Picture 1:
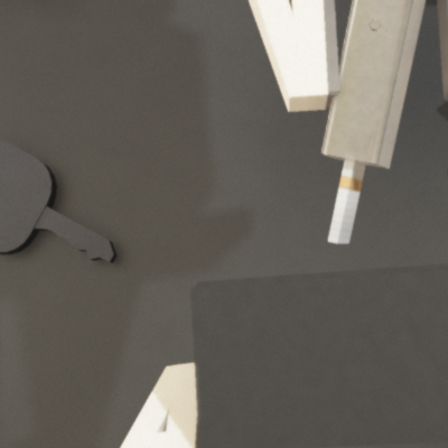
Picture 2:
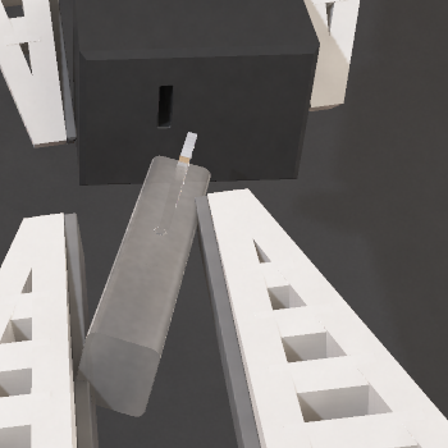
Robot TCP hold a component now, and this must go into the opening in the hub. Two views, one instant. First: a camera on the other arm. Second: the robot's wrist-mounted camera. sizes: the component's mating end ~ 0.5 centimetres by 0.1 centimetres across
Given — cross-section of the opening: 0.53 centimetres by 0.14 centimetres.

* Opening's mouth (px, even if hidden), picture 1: (359, 277)
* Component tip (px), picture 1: (338, 242)
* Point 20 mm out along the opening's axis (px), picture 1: (347, 77)
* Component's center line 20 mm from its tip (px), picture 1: (380, 43)
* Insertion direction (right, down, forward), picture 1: [0.05, 1.00, -0.07]
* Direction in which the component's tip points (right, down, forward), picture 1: [-0.19, 0.97, 0.14]
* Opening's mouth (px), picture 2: (165, 107)
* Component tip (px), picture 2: (187, 152)
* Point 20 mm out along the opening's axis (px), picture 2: (188, 237)
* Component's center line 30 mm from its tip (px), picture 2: (132, 324)
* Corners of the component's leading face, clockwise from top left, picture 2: (188, 130), (197, 133), (186, 173), (177, 170)
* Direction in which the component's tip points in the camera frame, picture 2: [0.26, -0.51, 0.82]
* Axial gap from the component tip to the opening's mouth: 4.0 mm
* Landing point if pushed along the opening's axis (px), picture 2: (183, 128)
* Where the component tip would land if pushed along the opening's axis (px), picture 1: (341, 281)

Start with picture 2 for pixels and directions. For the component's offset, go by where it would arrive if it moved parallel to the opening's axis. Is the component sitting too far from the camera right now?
Yes

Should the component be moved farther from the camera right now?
No

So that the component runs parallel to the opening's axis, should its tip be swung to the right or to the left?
Left

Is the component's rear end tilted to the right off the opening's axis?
No

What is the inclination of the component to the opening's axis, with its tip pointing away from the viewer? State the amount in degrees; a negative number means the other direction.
13

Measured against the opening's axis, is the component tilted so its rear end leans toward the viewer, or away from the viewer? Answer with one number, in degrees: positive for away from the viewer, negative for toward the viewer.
-13

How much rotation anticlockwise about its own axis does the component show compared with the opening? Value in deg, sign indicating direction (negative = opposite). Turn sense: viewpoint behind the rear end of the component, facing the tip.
-9

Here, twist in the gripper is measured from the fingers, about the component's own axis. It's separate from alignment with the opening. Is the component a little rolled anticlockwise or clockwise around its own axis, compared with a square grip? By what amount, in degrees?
Clockwise, 19 degrees

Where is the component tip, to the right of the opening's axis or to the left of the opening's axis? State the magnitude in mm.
Right, 1.4 mm

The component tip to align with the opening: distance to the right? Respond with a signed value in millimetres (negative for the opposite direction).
-1.4
